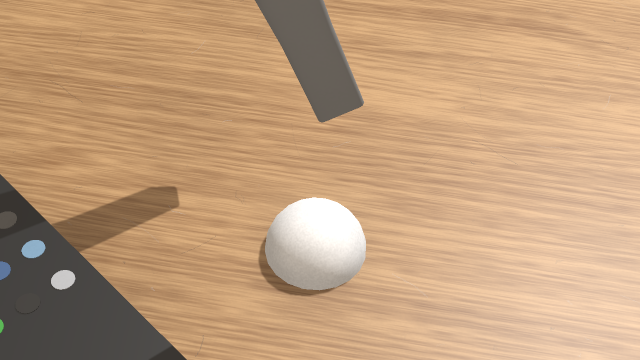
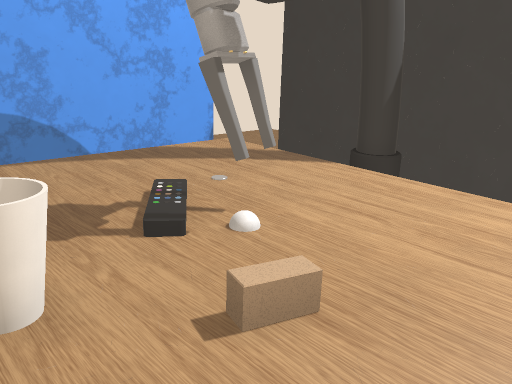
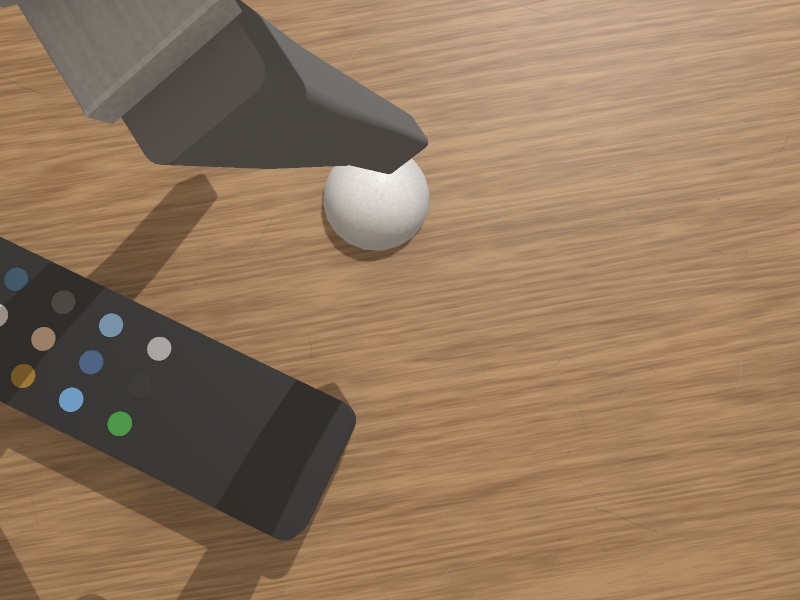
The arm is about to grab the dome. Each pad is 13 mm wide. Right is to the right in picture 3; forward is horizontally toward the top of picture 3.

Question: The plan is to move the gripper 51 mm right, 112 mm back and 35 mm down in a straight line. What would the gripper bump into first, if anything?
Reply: Nothing
